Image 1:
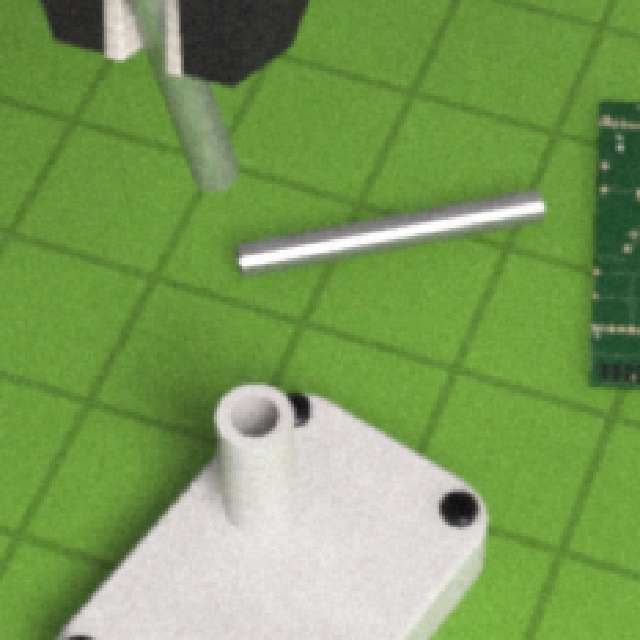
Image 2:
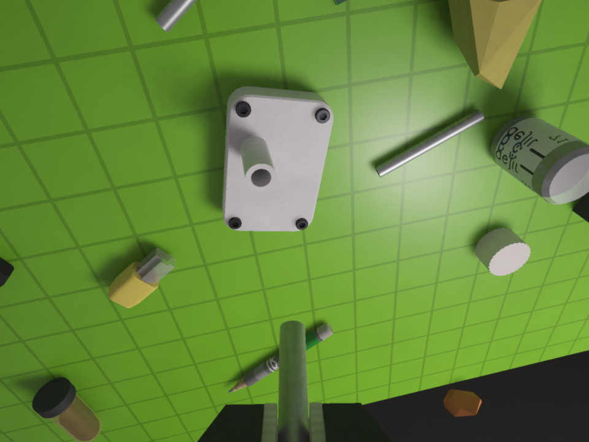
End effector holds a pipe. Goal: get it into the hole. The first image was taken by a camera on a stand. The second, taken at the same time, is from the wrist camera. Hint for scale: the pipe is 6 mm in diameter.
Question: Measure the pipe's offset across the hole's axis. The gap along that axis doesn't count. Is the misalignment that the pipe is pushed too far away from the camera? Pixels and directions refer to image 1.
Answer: No

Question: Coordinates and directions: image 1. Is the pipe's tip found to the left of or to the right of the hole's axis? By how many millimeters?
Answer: 2.9 mm left

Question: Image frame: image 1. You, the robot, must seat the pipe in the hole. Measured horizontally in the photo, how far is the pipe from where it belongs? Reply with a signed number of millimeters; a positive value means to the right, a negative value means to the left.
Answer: -2.9 mm

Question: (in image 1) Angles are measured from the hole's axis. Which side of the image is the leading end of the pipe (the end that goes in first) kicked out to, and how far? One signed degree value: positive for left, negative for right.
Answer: -10°

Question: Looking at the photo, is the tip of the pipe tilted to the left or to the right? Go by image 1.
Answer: To the right.
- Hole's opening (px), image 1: [254, 416]
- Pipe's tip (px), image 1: [216, 173]
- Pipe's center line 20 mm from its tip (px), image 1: [178, 69]
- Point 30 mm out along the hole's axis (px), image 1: [247, 296]
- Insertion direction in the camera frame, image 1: [0.00, 0.60, 0.80]
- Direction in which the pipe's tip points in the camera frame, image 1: [0.18, 0.60, 0.78]
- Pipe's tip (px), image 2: [292, 328]
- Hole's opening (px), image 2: [261, 178]
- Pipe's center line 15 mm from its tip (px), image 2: [293, 390]
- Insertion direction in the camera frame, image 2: [-0.18, -0.57, 0.80]
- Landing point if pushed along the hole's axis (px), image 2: [261, 191]
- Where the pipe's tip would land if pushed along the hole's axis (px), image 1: [236, 445]
